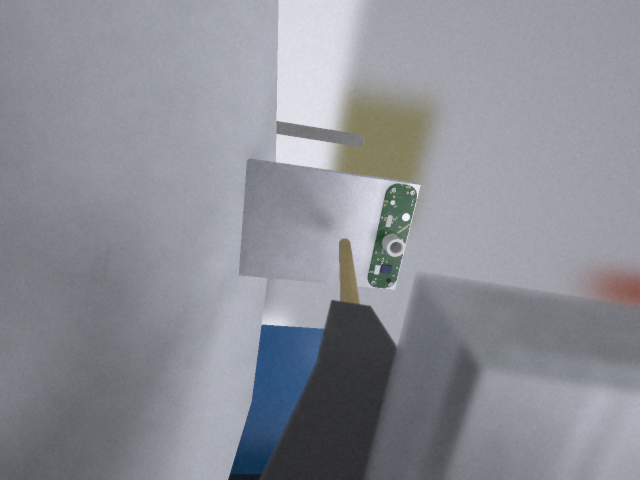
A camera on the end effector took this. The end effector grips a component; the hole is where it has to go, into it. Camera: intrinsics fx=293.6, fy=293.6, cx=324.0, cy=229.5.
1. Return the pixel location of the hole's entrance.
(396, 248)

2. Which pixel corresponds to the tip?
(344, 243)

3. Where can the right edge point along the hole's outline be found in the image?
(401, 247)

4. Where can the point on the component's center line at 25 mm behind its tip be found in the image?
(345, 254)

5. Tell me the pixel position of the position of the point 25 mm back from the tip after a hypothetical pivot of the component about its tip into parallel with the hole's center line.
(350, 256)

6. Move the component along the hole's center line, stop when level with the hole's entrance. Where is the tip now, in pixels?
(343, 241)

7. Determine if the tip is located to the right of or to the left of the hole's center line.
left

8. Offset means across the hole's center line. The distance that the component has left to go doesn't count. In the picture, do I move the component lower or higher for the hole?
Move it lower in the picture.

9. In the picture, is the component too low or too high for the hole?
It's too high in the picture.

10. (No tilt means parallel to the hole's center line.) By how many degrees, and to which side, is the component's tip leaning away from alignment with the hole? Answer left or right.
8 degrees, right

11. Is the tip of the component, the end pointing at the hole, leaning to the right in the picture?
Yes

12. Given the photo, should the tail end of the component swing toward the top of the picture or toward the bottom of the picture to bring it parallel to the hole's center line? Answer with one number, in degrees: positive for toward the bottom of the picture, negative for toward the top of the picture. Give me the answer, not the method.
+3
